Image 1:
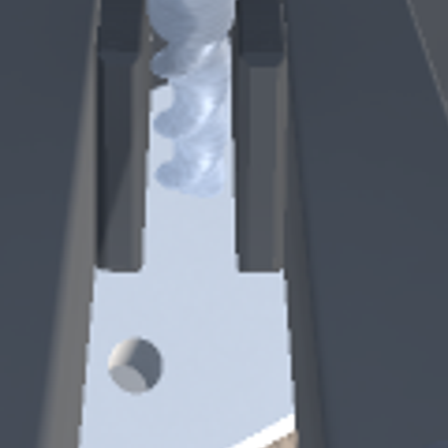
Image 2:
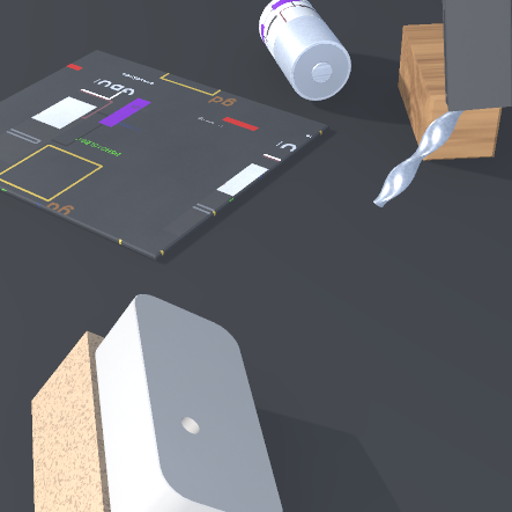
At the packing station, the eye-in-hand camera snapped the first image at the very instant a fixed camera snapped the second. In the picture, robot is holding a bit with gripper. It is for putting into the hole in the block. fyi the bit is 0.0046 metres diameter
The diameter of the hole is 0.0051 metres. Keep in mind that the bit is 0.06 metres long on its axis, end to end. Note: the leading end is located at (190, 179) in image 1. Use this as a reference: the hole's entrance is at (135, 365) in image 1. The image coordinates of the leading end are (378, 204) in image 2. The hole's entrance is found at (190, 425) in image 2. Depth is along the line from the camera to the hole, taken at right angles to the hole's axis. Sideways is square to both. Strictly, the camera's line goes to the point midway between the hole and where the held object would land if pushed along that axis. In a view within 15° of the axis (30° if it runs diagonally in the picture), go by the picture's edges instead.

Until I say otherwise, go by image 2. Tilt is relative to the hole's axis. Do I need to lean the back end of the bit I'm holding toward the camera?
Yes.
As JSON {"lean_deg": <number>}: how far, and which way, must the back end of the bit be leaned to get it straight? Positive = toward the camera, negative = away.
{"lean_deg": 7}
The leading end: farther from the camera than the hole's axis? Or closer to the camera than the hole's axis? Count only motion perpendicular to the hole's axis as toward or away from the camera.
Farther
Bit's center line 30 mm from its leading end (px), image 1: (191, 28)
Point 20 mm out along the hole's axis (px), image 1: (157, 324)
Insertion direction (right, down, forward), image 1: [-0.11, 0.43, 0.90]
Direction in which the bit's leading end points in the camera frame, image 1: [0.00, 0.44, 0.90]
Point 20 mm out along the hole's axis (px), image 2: (239, 367)
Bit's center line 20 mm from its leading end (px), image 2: (444, 125)
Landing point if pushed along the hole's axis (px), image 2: (194, 420)
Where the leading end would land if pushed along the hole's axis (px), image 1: (106, 362)
